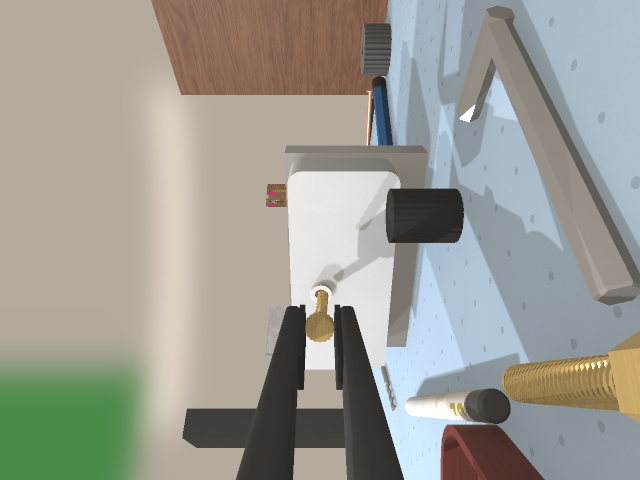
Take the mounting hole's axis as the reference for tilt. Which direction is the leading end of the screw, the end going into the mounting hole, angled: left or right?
right

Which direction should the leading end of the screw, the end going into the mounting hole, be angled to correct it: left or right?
left

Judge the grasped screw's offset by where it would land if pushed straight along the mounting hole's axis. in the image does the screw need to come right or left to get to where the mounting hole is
left

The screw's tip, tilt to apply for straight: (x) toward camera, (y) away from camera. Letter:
x

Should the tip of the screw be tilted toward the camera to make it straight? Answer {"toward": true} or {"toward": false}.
{"toward": true}

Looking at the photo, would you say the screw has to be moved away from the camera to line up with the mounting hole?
Yes
